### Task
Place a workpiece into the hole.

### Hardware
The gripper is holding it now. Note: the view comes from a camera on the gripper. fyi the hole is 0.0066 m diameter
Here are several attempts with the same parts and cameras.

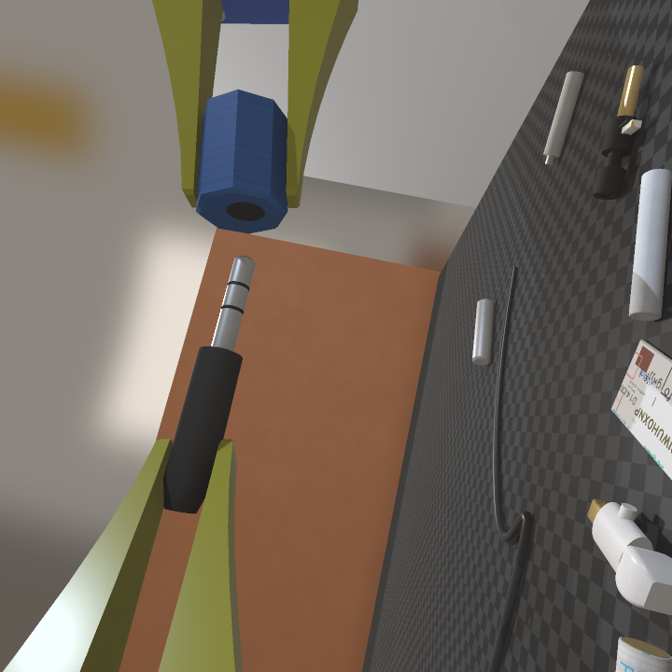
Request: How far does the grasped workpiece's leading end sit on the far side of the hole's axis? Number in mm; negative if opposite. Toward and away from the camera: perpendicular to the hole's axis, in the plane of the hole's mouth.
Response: 4
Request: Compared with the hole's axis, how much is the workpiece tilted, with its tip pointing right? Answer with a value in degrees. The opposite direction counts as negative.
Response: 10
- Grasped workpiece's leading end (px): [245, 259]

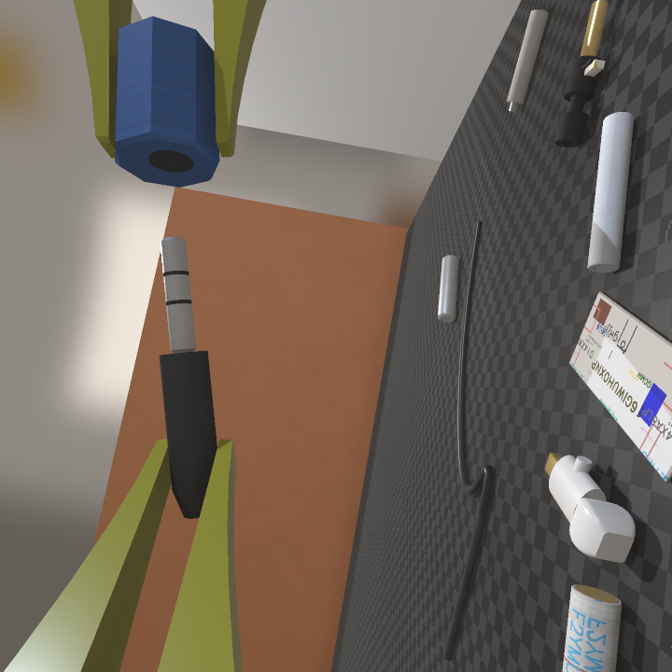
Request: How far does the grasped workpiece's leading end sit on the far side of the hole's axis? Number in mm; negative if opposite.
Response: 2
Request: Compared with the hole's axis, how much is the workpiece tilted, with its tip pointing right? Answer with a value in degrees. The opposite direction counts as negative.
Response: -6
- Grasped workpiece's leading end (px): [172, 238]

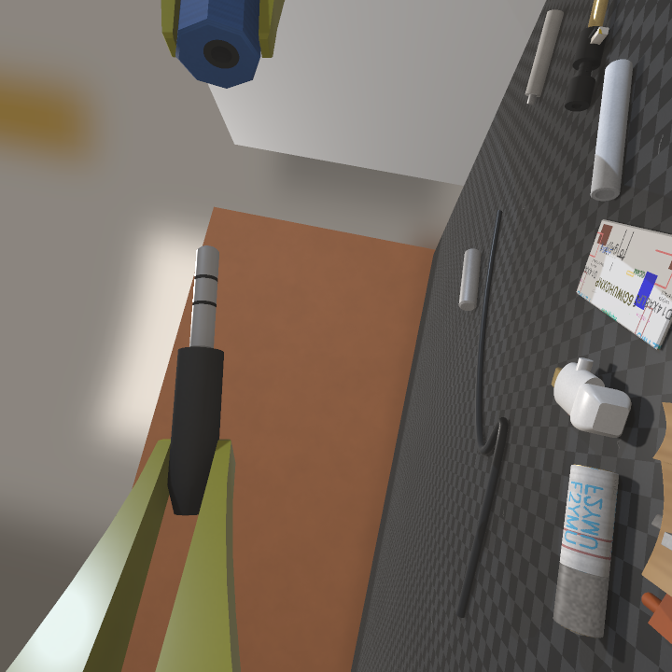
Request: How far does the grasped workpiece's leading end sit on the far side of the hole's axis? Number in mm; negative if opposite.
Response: 0
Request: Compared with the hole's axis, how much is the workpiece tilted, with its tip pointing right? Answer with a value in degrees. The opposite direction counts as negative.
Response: 0
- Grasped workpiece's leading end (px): [208, 248]

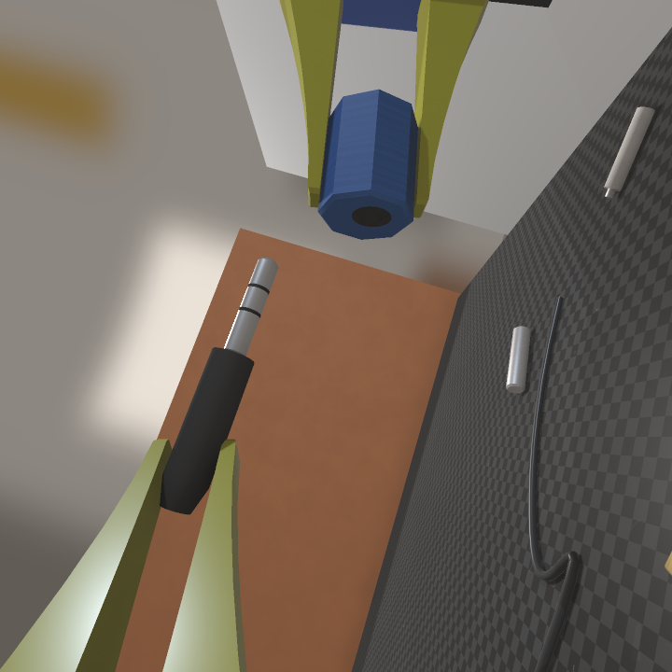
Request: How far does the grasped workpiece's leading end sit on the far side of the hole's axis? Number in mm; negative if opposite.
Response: 11
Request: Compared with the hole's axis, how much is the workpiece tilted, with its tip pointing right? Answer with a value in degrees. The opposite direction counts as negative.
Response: 12
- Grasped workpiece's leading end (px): [269, 261]

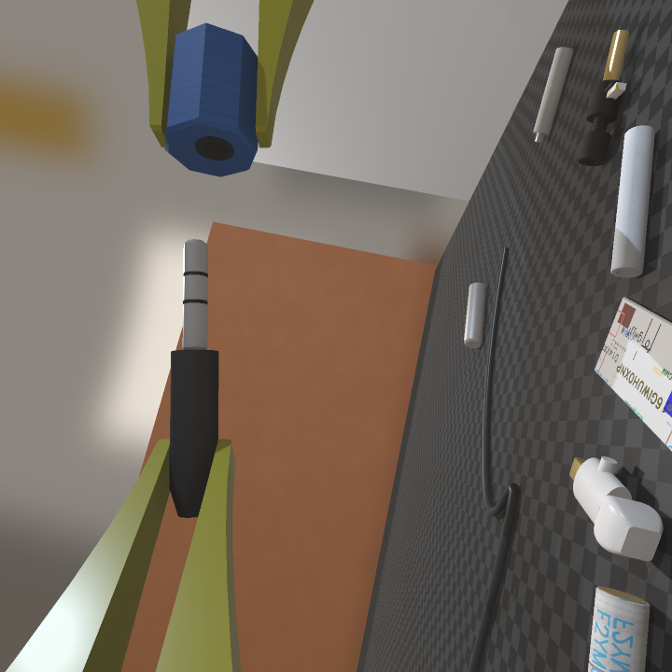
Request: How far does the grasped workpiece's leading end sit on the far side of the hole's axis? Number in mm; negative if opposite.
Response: -1
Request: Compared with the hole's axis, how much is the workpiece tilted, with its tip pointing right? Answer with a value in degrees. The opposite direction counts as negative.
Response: -4
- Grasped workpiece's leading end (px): [195, 241]

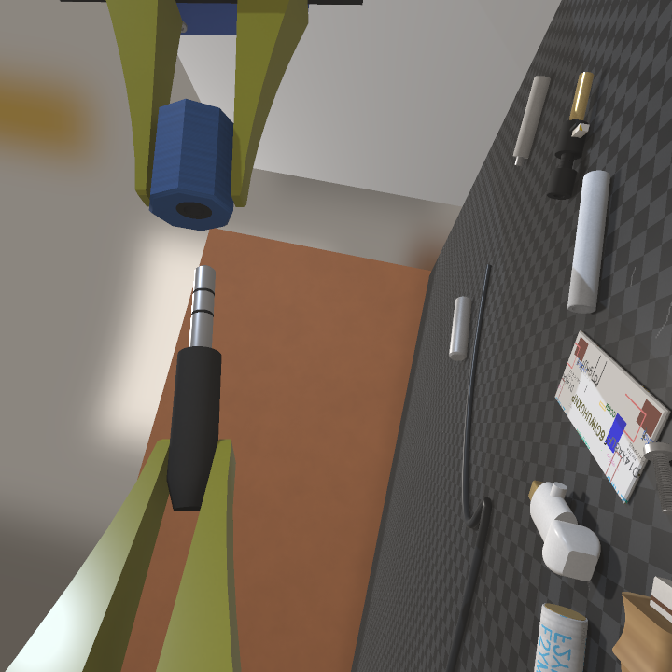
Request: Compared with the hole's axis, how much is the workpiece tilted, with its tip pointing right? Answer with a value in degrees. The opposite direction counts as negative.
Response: 0
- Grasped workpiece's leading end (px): [205, 269]

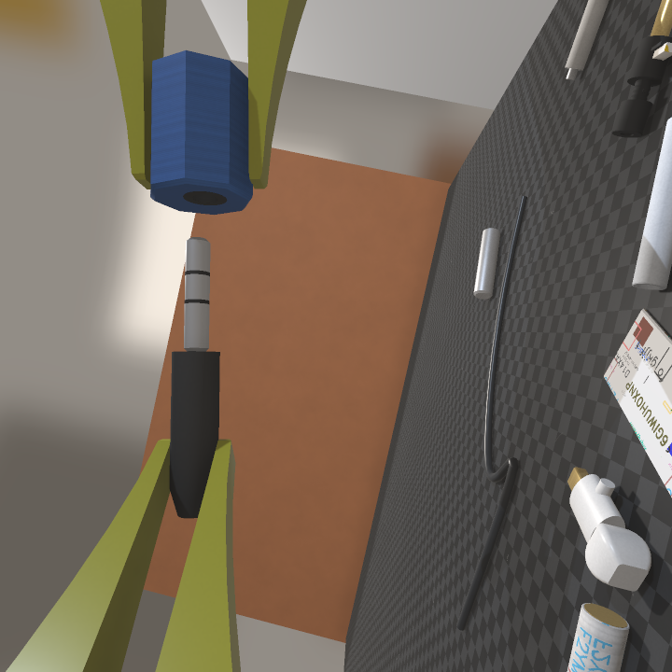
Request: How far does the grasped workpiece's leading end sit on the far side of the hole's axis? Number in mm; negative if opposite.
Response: 1
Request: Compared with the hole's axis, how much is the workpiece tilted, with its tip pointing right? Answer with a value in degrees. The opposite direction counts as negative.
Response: 0
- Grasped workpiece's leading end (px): [198, 239]

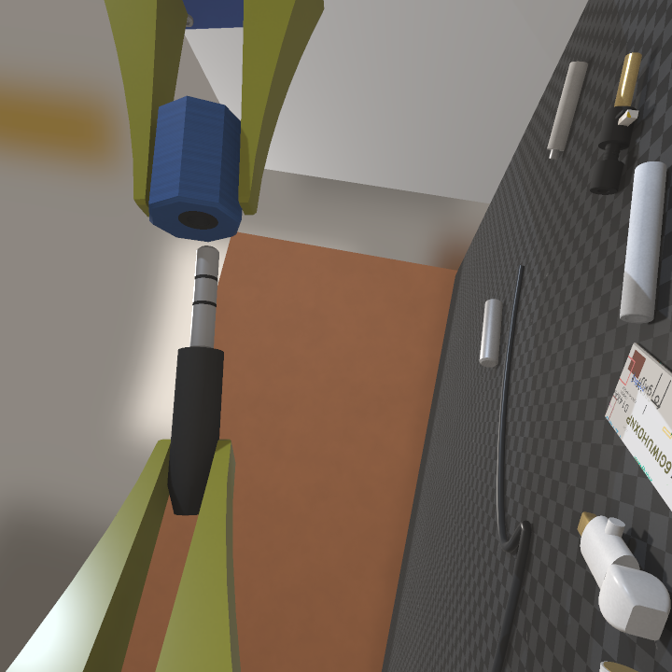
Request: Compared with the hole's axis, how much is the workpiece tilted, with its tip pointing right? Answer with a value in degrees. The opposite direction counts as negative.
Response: 0
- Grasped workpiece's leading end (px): [208, 248]
